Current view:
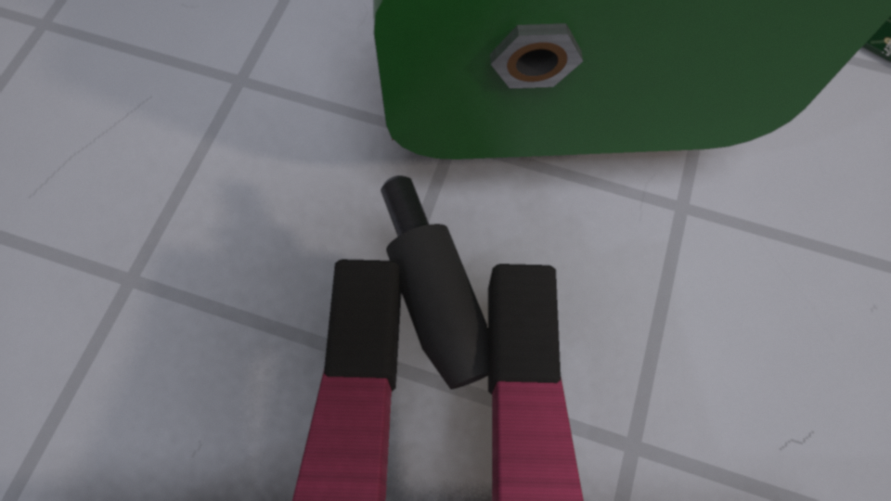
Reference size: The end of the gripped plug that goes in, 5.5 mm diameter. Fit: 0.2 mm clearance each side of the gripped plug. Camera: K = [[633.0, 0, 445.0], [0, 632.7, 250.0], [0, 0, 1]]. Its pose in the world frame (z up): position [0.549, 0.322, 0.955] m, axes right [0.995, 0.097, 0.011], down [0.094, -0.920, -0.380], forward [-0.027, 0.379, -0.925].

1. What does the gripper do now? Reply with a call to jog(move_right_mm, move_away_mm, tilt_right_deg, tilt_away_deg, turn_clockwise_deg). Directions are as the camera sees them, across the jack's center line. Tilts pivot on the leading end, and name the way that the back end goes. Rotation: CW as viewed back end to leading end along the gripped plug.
jog(22.7, -19.3, -17, -4, 0)

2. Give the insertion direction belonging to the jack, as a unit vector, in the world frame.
[-0.15, 0.99, 0.00]

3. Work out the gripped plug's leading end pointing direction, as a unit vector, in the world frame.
[-0.44, 0.90, 0.04]

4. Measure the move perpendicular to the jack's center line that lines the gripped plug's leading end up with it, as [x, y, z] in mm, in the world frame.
[21.0, 3.2, 20.8]

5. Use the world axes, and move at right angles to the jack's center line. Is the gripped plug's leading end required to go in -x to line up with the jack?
no
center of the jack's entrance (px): [537, 62]
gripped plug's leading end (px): [394, 181]
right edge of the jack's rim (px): [558, 61]
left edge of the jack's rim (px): [515, 64]
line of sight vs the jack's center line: 52.2°
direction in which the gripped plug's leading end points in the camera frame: [-0.35, -0.88, 0.31]
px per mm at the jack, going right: 7.2
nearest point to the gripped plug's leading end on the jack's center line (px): [542, 100]
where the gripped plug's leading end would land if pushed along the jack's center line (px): [393, 148]
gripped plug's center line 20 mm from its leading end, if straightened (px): [397, 297]
